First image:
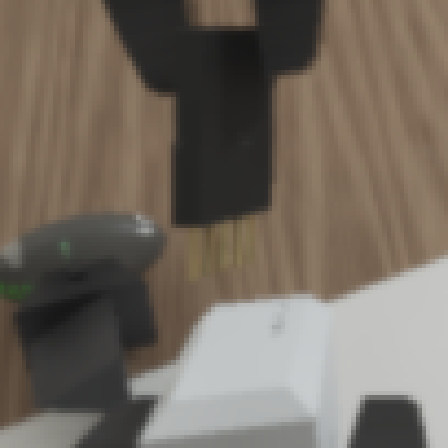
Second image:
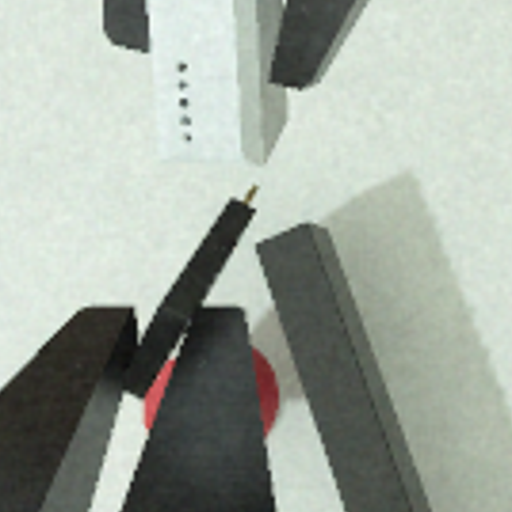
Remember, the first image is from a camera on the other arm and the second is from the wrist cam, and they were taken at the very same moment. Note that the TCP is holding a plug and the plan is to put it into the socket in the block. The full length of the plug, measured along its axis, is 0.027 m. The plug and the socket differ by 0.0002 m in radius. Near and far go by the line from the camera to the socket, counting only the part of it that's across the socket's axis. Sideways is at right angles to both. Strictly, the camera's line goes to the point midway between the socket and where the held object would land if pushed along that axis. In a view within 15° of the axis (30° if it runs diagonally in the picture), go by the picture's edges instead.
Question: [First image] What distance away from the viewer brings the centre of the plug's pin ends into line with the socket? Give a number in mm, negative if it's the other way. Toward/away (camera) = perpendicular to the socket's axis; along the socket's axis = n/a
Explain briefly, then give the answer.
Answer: The first image: tip at [222, 270], socket at [278, 318]
The second image: tip at [239, 215], socket at [184, 103]
Let g be the gap along the axis, d the offset away from the first image's camera, and s the offset to the right in the first image
s ≈ -5.2 mm
In the first image it looks 6.0 mm out along the axis: 0.97 g + 0.26 d + 0.01 s = 6.0
In the second image it looks 14.3 mm across the axis (right is positive): 0.67 d - 0.74 s = 14.3
Solving: g = 2.1 mm, d = 15.6 mm
=> -15.6
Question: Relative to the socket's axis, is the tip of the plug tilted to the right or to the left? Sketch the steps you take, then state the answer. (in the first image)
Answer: Tip at [222, 270]
20 mm back along its center line: [226, 87]
If it were straight, that would be at [208, 88]
The difference has a component of 18.5 px to the right
At about 9.57 px/mm, that's 18.5 / 9.57 = 1.9 mm
Its rear end leans asin(1.9 / 20) = 5° that way, so its tip points to the left
=> left
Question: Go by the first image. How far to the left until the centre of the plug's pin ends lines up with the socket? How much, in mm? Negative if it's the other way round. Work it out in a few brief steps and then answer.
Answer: Tip at [222, 270], socket at [278, 318]
Gap along the axis ≈ 2.1 mm
Pushed straight in, it lands at [223, 288]
Its miss has a component of 52.4 px to the left
Scale that way ≈ 10.04 px/mm
Offset = 52.4 / 10.04 = 5.2 mm
=> -5.2
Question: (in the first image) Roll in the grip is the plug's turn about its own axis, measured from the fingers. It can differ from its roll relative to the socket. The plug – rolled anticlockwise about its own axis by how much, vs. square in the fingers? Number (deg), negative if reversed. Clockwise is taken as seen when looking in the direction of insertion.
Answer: -28
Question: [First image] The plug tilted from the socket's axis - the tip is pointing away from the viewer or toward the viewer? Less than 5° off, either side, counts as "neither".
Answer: neither
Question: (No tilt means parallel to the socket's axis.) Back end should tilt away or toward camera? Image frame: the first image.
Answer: toward
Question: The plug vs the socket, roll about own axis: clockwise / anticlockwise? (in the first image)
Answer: clockwise
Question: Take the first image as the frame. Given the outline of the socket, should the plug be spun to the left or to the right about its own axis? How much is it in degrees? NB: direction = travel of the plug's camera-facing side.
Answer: right, 28°
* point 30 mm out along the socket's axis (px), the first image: [255, 18]
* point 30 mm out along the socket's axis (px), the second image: [90, 231]
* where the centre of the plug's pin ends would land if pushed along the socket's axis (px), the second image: [243, 207]
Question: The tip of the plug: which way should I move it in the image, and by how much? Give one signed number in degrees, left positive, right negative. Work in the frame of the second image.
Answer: 3°
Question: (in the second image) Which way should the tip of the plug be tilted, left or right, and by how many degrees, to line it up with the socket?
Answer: Left, 3 degrees
